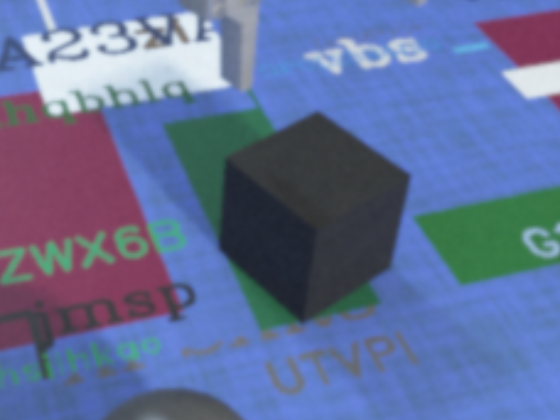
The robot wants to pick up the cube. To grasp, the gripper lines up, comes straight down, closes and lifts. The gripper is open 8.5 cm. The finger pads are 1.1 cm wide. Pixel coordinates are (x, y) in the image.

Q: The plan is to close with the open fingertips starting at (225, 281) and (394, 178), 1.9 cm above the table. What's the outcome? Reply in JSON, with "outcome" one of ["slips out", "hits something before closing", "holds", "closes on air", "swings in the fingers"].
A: {"outcome": "holds"}
